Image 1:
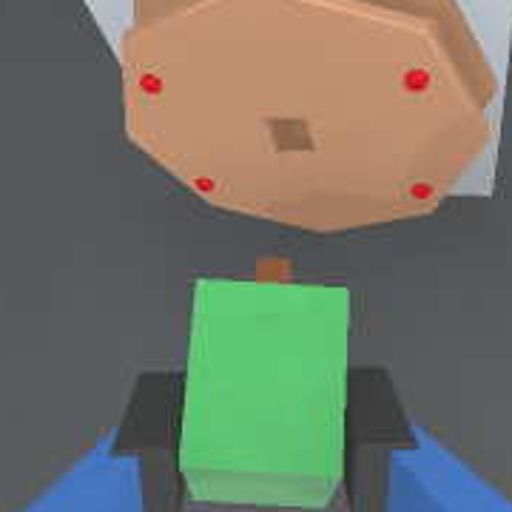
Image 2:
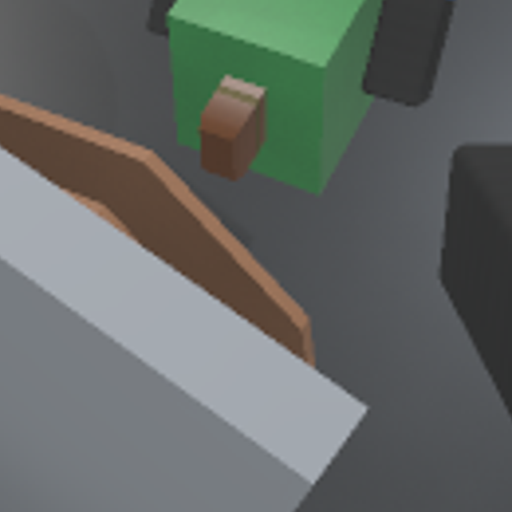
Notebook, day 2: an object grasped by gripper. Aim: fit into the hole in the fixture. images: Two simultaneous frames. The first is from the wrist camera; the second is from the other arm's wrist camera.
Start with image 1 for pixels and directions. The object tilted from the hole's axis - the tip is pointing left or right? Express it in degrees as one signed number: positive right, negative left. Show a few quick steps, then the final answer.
Tip at (273, 270)
30 mm back along its center line: (263, 425)
If it were straight, that would be at (243, 424)
The difference has a component of 19.8 px right
At about 5.68 px/mm, that's 19.8 / 5.68 = 3.5 mm
Its tail end leans asin(3.5 / 30) = 7° that way, so its tip points left
Final answer: -7
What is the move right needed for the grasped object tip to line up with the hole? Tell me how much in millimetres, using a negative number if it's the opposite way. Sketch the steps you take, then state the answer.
Tip at (273, 270), hole at (291, 140)
Gap along the axis ≈ 28.5 mm
Pushed straight in, it lands at (300, 136)
Its miss has a component of 7.6 px right
Scale that way ≈ 5.12 px/mm
Offset = 7.6 / 5.12 = 1.5 mm
Final answer: -1.5
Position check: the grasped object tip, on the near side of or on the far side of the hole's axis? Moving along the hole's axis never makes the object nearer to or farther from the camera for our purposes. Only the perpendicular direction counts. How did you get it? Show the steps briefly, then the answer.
Image 1: tip at (273, 270), hole at (291, 140)
Image 2: tip at (216, 155), hole at (113, 297)
Let g be the gap along the axis, d the offset away from image 1's camera, and s the offset to the right in image 1
s ≈ 1.5 mm
In image 1 it looks 22.6 mm out along the axis: 0.83 g + 0.56 d = 22.6
In image 2 it looks 25.7 mm out along the axis: 0.89 g - 0.39 d - 0.22 s = 25.7
Solving: g = 28.5 mm, d = -1.8 mm
Final answer: near side
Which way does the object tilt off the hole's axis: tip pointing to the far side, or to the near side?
far side
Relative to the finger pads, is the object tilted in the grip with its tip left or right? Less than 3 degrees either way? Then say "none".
right
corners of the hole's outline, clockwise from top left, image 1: (264, 118), (305, 118), (317, 160), (279, 160)
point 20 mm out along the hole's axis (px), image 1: (273, 231)
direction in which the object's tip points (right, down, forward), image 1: [0.07, -0.96, 0.26]
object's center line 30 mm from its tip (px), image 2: (300, 20)
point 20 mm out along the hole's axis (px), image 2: (194, 203)
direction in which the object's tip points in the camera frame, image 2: [-0.51, 0.75, -0.43]
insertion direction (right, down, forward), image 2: [-0.61, 0.67, -0.42]
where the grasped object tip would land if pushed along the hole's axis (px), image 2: (103, 286)
